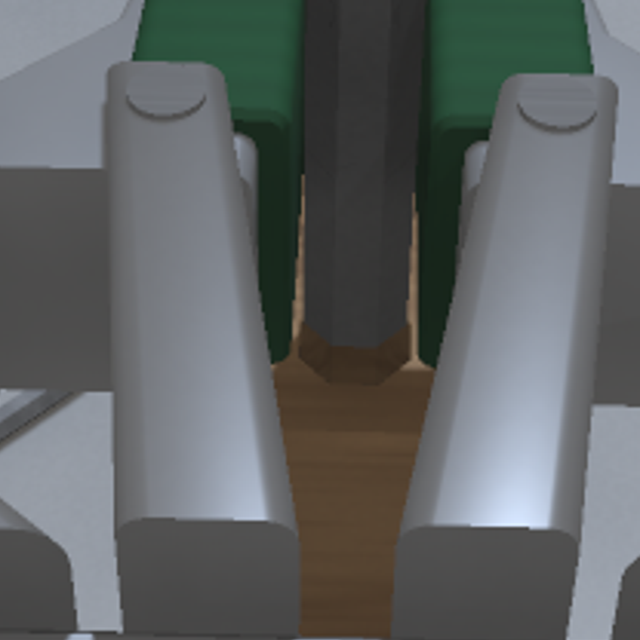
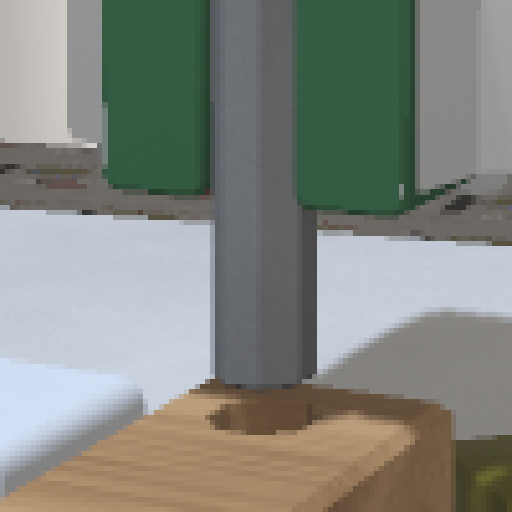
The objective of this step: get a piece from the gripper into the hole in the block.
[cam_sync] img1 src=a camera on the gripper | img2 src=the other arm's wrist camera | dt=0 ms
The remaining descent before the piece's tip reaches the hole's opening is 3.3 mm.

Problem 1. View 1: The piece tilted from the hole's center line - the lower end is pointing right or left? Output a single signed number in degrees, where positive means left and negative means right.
0

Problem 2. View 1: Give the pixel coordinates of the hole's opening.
(355, 339)

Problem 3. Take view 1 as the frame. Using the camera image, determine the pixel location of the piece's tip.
(355, 311)

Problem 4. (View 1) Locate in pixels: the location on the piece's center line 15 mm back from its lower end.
(360, 170)

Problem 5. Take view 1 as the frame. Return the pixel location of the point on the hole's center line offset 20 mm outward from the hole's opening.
(361, 152)

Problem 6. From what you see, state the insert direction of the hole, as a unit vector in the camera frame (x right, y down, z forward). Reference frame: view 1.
[-0.04, 0.84, 0.54]

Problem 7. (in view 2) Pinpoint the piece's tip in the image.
(264, 377)

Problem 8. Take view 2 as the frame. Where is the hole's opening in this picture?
(263, 416)

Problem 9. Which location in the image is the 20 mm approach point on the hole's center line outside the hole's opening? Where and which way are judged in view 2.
(263, 178)

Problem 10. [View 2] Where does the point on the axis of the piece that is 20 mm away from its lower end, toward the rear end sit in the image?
(264, 138)

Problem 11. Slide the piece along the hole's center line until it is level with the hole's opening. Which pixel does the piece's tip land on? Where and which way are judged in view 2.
(264, 415)

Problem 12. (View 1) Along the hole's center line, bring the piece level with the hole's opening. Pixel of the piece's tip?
(354, 339)

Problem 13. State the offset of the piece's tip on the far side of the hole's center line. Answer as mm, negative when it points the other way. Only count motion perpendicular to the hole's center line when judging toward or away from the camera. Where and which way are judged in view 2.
0.0
